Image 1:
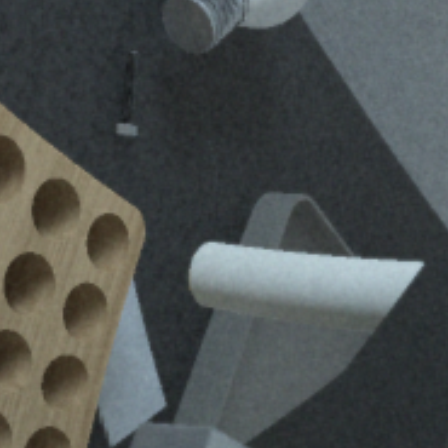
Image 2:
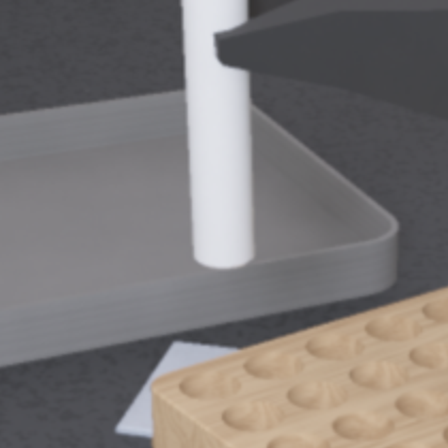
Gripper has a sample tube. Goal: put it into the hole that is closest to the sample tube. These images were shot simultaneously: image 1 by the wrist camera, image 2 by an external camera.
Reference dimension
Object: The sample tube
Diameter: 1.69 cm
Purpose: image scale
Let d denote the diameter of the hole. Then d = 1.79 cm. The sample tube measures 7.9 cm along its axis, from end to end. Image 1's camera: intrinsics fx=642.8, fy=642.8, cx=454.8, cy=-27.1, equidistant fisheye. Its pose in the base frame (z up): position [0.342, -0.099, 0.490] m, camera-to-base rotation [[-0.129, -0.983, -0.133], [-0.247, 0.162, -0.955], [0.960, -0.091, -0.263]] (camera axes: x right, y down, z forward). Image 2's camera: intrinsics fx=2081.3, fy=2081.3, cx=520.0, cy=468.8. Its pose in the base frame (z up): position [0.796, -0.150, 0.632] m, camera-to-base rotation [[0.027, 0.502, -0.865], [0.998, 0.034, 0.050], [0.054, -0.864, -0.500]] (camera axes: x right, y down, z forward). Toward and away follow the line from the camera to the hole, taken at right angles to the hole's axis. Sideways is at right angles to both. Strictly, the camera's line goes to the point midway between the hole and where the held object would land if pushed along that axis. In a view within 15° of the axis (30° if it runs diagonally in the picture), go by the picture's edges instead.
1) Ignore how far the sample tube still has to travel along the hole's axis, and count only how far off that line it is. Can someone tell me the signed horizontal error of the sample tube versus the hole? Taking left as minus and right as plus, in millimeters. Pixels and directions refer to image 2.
+4.8 mm
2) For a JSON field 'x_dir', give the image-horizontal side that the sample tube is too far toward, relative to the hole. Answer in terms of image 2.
right
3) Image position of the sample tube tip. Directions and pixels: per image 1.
(207, 274)
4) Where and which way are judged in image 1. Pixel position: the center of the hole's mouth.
(108, 242)
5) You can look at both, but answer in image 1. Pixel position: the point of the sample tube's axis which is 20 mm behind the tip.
(274, 284)
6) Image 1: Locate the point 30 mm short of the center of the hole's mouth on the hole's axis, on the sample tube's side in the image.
(184, 258)
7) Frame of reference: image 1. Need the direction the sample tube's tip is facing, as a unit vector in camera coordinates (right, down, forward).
[-0.97, 0.08, 0.24]
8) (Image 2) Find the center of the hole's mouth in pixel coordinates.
(210, 385)
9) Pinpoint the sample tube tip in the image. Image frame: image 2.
(224, 257)
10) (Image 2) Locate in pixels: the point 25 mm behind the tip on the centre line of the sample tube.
(221, 174)
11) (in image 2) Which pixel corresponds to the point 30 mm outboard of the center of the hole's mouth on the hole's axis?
(208, 292)
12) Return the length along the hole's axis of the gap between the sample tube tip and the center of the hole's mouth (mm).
40.9 mm
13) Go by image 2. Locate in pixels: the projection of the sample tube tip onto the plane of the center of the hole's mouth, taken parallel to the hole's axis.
(226, 386)
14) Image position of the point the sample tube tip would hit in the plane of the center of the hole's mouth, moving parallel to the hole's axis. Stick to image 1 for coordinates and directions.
(98, 251)
